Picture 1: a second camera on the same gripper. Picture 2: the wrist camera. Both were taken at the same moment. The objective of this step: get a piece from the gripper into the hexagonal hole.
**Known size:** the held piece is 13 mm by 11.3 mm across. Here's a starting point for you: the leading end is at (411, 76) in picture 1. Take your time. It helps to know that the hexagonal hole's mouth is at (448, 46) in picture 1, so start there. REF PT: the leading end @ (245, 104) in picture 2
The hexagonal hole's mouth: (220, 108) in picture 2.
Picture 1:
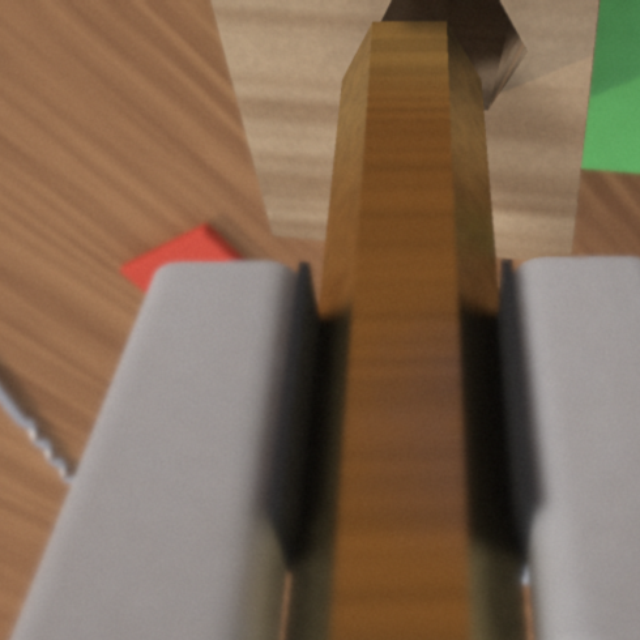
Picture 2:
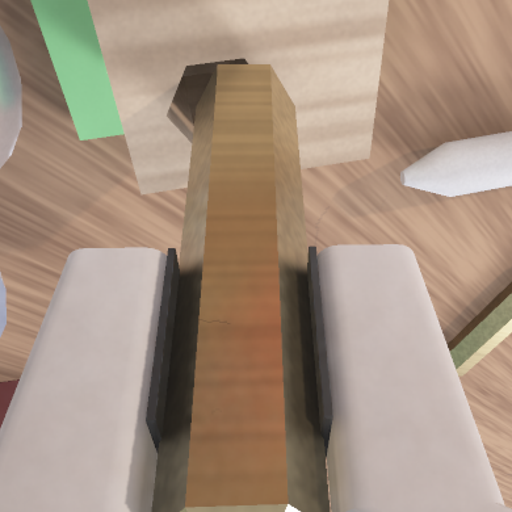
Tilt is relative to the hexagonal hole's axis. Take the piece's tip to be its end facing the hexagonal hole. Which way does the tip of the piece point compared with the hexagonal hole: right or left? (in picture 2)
Right
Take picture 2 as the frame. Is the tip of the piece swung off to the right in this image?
Yes.
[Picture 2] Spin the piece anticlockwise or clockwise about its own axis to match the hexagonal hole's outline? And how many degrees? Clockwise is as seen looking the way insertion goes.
2° anticlockwise
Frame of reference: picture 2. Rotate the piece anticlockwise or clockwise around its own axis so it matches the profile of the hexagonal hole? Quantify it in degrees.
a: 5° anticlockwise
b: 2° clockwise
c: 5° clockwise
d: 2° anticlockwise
d
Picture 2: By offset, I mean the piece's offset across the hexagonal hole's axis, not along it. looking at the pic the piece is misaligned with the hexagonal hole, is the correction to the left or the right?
to the left
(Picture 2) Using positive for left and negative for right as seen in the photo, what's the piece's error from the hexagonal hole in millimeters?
-3.4 mm
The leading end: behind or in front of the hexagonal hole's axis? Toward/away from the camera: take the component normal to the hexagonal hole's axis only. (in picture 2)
in front
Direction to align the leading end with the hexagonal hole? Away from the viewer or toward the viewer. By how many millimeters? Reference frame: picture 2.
1.1 mm away
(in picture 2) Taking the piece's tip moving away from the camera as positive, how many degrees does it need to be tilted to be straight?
-3°
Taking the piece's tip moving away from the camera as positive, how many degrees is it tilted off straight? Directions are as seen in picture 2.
3°
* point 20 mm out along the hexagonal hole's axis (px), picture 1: (405, 177)
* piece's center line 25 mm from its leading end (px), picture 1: (410, 263)
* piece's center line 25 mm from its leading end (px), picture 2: (244, 233)
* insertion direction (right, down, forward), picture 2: [-0.23, -0.78, 0.59]
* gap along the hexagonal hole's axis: 2.7 mm
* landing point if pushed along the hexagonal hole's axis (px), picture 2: (242, 93)
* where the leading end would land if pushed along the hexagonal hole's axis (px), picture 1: (417, 61)
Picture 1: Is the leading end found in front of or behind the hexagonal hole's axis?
behind
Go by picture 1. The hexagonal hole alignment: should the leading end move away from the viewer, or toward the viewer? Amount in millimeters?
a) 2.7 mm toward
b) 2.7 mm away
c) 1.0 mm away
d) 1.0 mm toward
a
